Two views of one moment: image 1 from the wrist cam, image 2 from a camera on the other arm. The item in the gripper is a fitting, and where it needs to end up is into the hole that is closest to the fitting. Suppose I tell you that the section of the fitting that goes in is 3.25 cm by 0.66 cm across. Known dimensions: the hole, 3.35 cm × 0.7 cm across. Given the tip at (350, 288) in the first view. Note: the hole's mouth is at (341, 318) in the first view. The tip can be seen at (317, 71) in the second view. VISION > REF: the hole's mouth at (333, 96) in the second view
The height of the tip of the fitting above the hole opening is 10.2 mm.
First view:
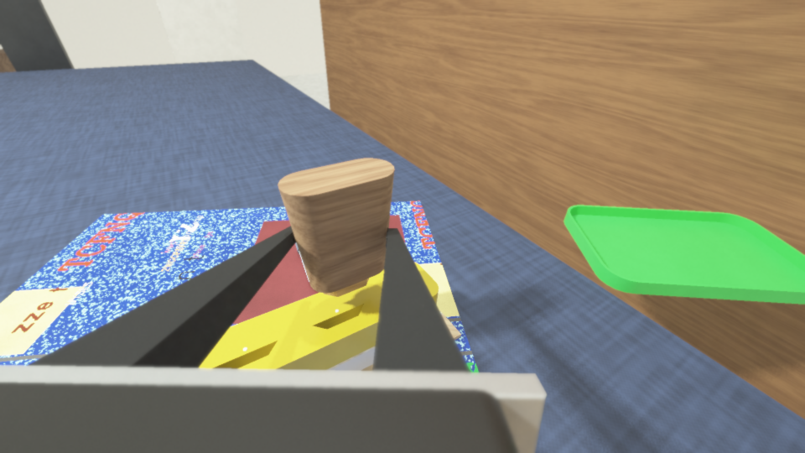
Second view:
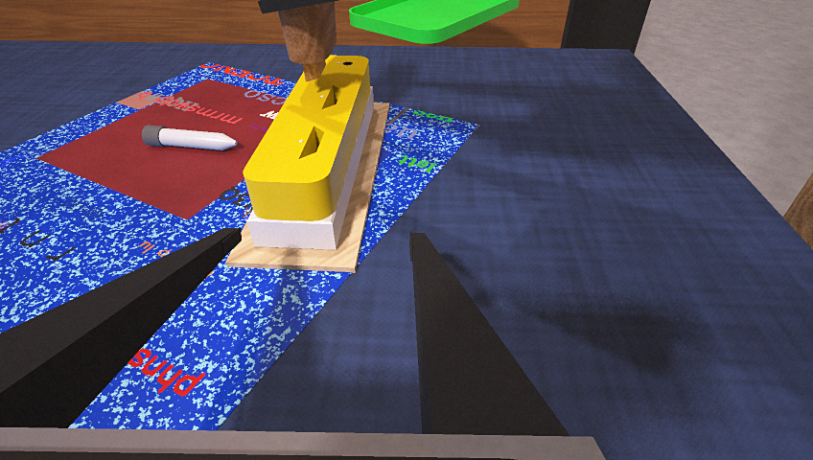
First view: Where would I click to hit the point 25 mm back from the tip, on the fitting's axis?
(347, 256)
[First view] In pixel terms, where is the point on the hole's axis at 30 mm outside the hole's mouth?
(336, 281)
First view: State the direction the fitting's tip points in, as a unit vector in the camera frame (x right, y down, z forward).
[-0.02, 0.83, 0.56]
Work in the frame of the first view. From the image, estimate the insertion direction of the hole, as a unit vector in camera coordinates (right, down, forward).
[-0.03, 0.82, 0.57]
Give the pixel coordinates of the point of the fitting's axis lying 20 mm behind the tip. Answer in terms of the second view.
(312, 36)
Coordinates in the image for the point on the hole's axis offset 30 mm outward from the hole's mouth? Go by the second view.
(327, 44)
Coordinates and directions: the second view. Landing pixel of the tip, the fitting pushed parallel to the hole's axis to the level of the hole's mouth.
(319, 88)
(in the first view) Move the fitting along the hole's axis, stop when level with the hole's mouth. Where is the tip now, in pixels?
(351, 299)
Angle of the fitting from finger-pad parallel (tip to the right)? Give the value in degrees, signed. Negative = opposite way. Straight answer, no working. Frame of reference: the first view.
1
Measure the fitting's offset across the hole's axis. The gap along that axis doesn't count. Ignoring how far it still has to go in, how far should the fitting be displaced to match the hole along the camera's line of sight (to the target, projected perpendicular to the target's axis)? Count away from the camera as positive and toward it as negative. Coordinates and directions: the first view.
-13.5 mm
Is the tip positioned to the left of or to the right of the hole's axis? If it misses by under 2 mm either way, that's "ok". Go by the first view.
Right
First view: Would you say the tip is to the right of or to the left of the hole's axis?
Right
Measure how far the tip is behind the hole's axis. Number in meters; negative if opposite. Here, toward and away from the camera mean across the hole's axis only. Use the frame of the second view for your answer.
0.0135
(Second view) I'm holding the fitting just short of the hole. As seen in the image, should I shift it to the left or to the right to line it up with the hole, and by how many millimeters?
To the right, 7.4 mm
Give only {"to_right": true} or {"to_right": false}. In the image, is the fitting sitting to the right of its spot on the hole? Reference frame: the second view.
{"to_right": false}
